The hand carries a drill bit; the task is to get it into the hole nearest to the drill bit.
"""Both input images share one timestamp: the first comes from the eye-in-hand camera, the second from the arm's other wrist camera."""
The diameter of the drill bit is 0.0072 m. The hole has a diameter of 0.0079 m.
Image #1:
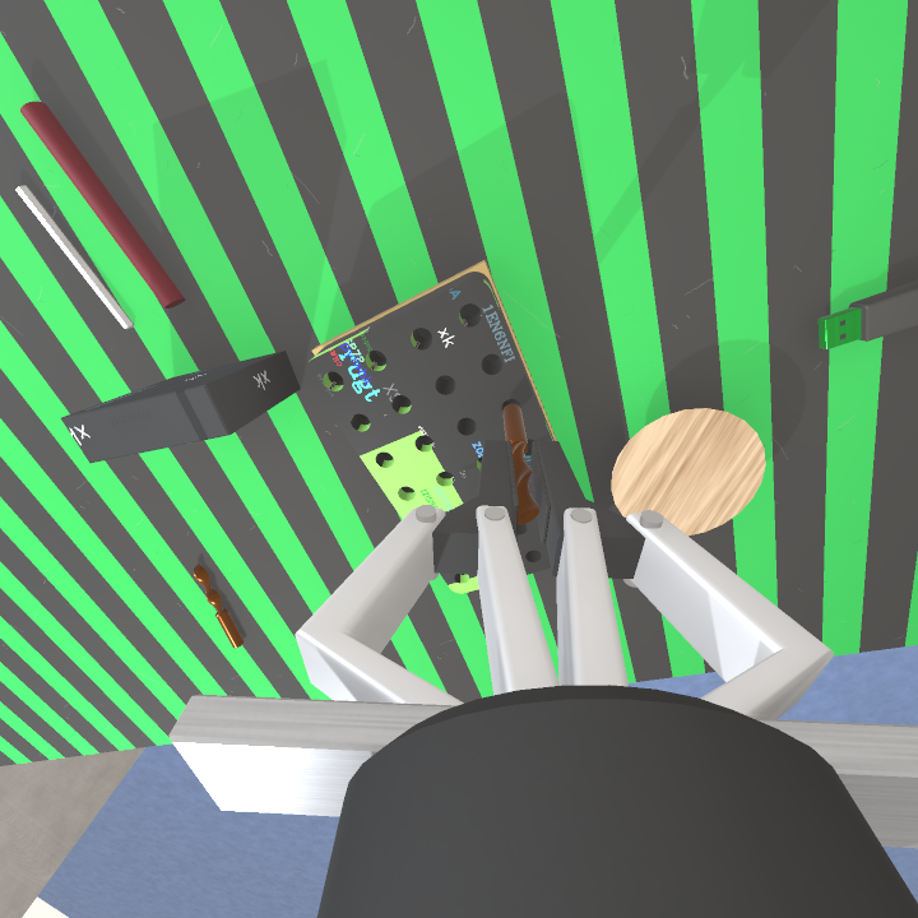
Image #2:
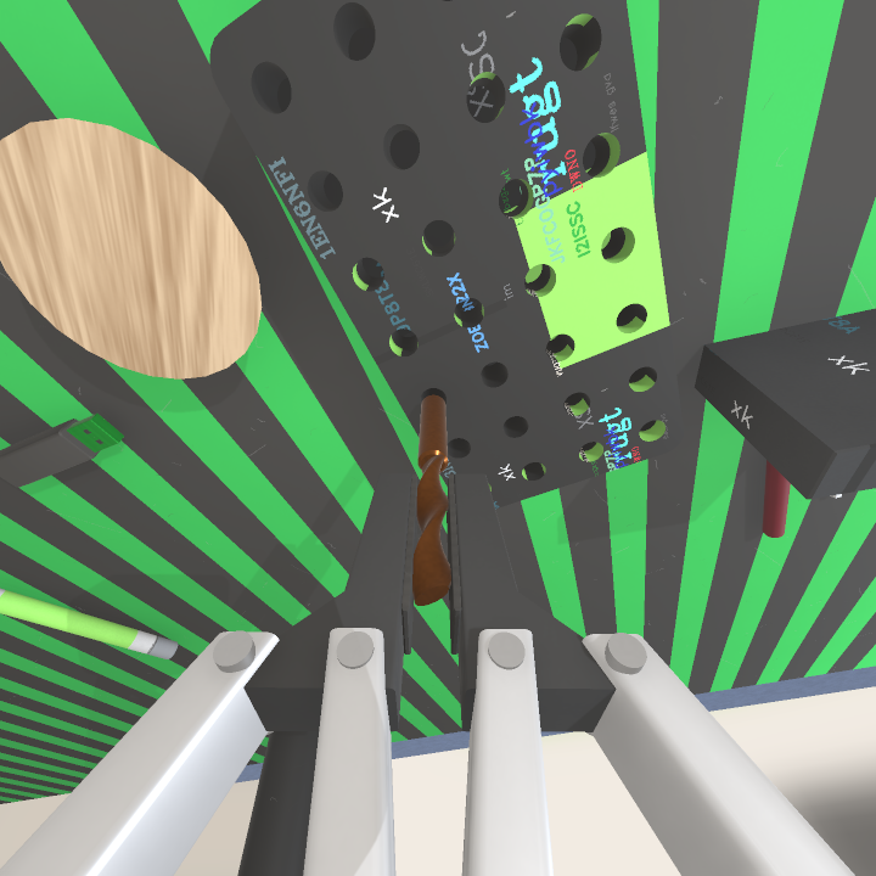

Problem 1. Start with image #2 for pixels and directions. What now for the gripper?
It's lined up and straight, so push it straight in.
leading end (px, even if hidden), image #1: [511, 411]
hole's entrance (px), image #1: [511, 408]
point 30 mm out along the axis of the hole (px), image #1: [517, 445]
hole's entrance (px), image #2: [433, 400]
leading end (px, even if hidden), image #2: [433, 404]
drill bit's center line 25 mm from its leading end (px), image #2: [432, 454]
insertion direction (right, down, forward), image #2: [0.00, -0.56, 0.83]
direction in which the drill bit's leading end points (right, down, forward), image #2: [0.00, -0.56, 0.83]
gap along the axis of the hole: 2.9 mm
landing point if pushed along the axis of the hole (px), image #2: [433, 400]
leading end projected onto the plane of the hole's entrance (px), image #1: [511, 408]
